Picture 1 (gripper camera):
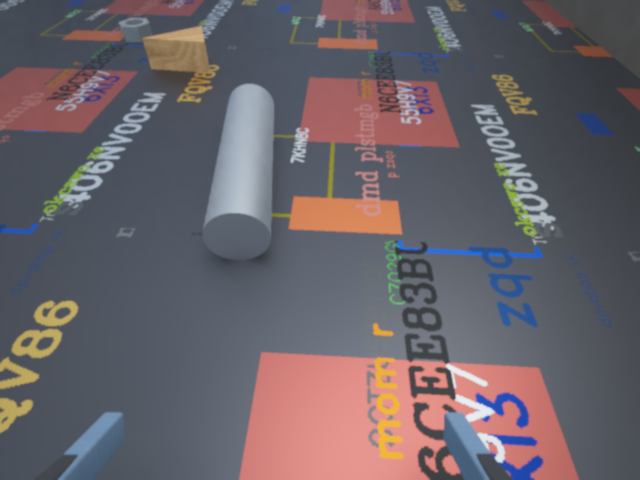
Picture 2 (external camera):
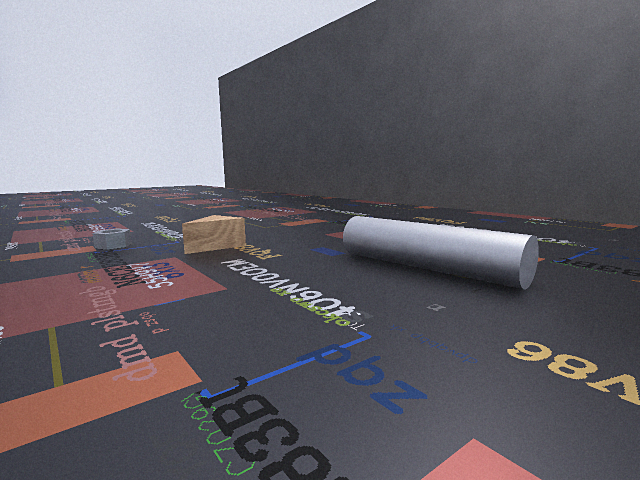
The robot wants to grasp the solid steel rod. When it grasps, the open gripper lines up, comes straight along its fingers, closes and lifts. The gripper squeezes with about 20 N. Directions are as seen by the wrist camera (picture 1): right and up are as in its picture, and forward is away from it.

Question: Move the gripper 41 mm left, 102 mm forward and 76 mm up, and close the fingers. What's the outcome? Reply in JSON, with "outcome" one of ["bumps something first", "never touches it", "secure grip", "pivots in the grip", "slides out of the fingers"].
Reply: {"outcome": "pivots in the grip"}

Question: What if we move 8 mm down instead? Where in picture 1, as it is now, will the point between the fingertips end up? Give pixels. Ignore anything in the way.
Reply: (284, 452)

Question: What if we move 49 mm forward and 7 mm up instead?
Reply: (294, 359)
